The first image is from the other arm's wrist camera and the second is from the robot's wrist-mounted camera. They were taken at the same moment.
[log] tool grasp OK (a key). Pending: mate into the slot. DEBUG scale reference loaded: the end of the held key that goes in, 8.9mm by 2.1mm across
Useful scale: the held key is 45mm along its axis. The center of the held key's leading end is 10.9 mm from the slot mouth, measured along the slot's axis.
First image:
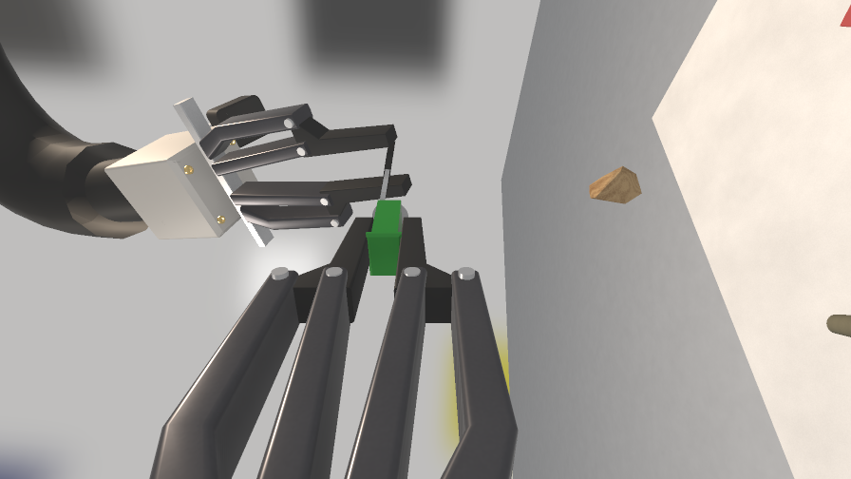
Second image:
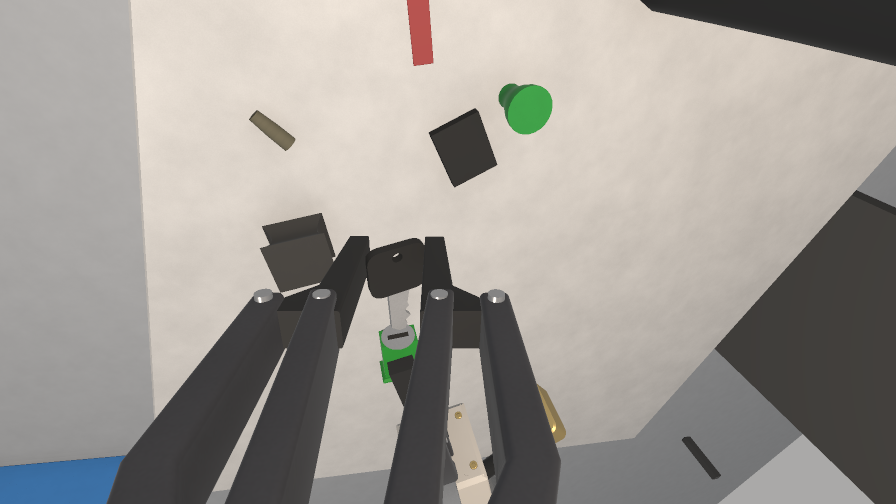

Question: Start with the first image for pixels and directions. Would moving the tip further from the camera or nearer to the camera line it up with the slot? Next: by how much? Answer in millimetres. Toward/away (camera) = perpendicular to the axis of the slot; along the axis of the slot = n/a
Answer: further, 0.6 mm

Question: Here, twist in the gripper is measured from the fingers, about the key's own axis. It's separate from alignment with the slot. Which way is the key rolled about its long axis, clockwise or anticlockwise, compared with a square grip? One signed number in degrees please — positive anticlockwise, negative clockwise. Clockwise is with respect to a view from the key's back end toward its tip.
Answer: 25

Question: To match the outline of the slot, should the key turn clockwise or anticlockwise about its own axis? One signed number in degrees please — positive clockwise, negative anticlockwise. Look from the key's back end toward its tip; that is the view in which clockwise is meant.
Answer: 11
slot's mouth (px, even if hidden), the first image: (390, 217)
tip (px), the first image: (382, 200)
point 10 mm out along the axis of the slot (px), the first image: (392, 204)
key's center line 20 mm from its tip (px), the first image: (385, 179)
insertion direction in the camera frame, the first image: [0.00, 0.58, -0.82]
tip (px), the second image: (401, 327)
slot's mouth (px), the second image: (398, 335)
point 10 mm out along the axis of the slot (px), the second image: (396, 321)
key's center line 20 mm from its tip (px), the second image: (399, 294)
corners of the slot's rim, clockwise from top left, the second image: (387, 335), (407, 331), (408, 335), (388, 340)
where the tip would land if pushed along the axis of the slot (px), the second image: (402, 342)
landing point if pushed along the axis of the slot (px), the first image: (379, 214)
